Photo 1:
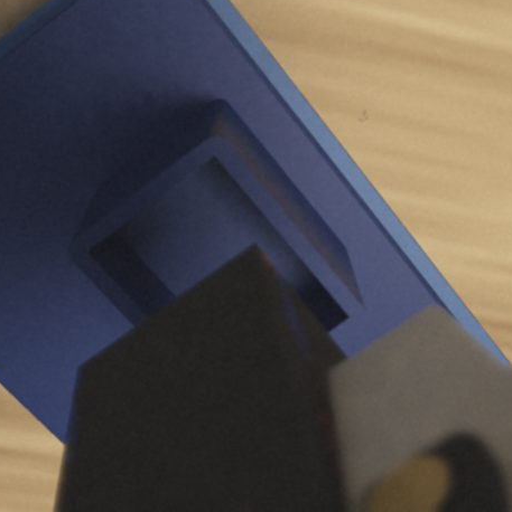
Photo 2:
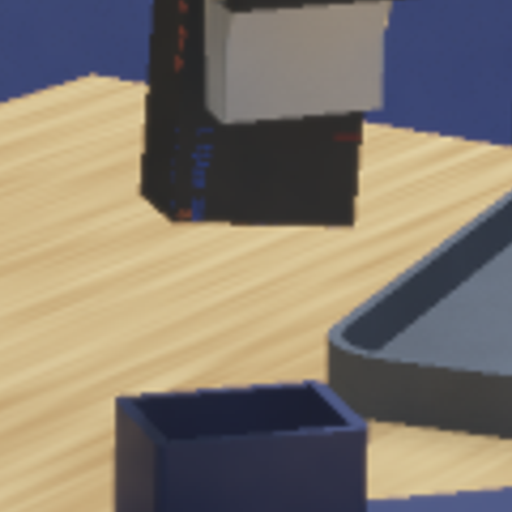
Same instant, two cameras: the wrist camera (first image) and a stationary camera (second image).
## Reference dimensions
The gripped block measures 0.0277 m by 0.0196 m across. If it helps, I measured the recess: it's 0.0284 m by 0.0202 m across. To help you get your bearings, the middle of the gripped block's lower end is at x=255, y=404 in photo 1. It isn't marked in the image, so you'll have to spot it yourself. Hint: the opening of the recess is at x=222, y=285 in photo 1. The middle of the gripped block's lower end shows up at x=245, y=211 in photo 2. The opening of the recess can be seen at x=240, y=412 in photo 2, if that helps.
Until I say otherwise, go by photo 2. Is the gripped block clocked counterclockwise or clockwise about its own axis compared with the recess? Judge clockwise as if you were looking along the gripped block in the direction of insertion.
clockwise

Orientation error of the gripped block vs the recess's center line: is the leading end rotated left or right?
left

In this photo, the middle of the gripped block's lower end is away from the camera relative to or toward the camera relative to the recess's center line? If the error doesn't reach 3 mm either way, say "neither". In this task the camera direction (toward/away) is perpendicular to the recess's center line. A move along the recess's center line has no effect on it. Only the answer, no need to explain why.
away

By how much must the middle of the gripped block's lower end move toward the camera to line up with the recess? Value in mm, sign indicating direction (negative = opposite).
3.9

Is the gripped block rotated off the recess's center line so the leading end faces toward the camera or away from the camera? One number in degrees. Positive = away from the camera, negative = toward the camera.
-4

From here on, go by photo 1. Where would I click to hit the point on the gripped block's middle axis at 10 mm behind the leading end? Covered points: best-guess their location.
x=267, y=471

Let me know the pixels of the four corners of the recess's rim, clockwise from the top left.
x=86, y=251, x=214, y=155, x=349, y=317, x=229, y=403

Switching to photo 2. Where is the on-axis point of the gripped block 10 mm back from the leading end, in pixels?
x=251, y=145

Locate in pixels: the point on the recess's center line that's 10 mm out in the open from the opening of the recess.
x=241, y=348

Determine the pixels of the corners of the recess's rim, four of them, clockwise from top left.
x=129, y=399, x=310, y=384, x=352, y=425, x=167, y=440

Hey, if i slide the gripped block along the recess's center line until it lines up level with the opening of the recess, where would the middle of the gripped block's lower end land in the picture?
x=242, y=404

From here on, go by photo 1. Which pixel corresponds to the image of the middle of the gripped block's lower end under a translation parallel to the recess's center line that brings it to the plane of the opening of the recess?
x=251, y=277
